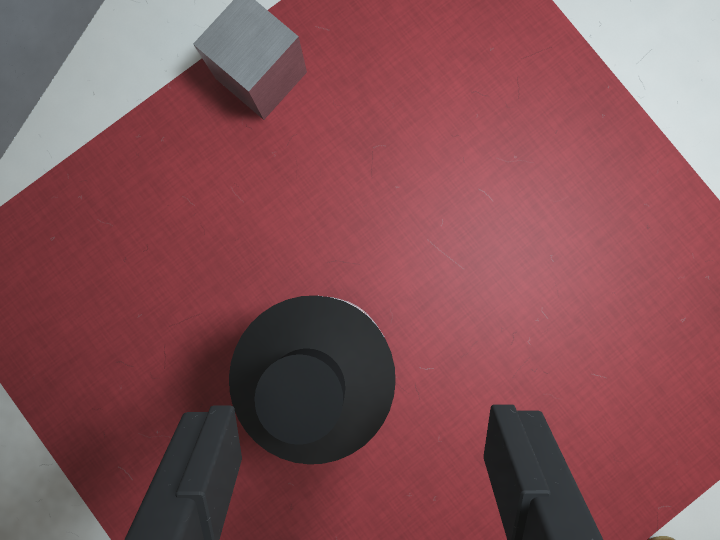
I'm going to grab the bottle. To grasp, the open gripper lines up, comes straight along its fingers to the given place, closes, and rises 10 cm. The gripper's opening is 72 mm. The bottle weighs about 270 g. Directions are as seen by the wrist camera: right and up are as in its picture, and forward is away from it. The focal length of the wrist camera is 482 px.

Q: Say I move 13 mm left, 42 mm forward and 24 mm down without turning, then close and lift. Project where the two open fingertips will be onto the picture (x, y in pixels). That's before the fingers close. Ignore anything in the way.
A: [231, 458] and [421, 457]

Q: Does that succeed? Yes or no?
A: No
